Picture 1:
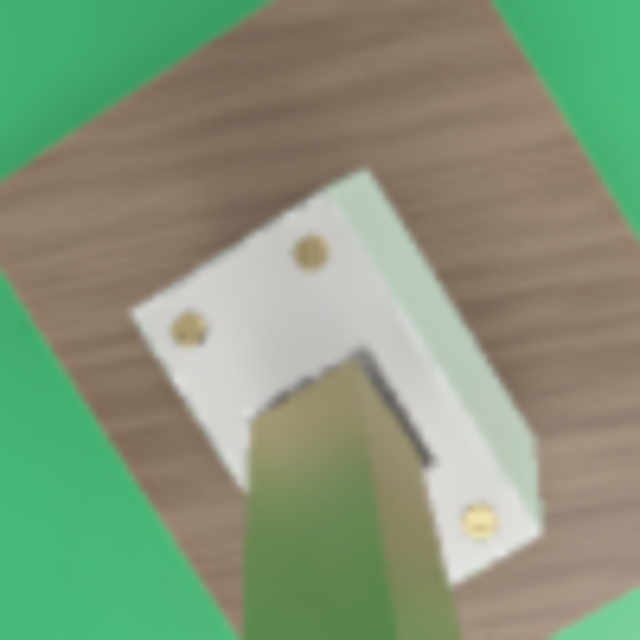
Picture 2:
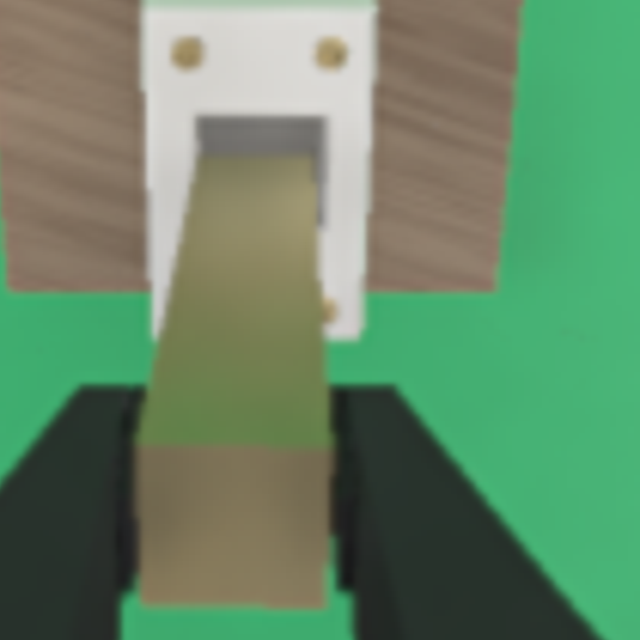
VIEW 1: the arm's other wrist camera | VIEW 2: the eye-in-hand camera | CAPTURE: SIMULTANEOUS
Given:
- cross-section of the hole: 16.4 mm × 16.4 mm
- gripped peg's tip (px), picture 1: (335, 438)
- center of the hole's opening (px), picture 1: (341, 439)
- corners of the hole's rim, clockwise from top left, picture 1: (248, 417), (362, 347), (434, 462), (320, 529)
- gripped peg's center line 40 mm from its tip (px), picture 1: (351, 598)
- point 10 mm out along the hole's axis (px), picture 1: (332, 458)
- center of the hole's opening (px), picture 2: (261, 174)
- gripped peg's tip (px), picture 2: (254, 210)
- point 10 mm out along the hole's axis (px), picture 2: (262, 214)
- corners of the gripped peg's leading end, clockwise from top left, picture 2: (196, 154), (313, 155), (311, 265), (197, 264)
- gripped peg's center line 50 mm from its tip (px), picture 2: (243, 379)
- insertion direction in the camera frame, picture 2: [0.00, -0.43, 0.90]
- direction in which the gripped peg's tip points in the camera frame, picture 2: [0.03, -0.22, 0.97]
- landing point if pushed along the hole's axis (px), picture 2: (254, 183)
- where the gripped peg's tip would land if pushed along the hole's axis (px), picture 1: (341, 426)
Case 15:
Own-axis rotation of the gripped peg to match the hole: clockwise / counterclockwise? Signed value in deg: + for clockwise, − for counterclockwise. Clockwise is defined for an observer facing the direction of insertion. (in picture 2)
0
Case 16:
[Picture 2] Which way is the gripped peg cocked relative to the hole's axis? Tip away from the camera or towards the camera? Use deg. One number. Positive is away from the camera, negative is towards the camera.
13
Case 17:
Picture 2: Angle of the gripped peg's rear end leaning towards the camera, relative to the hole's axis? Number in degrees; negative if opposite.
13
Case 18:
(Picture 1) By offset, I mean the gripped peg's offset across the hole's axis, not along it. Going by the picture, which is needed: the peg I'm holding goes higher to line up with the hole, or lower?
lower
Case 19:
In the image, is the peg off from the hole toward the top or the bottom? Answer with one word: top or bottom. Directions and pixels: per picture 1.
top
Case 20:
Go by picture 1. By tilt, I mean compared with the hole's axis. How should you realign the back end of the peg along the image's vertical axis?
Tilt it up
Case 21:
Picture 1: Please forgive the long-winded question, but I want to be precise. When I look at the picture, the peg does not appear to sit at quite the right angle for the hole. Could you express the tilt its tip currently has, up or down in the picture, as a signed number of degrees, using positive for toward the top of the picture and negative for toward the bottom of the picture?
+10°
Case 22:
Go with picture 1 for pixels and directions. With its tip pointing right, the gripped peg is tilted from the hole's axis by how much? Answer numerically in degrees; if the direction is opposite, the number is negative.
-8
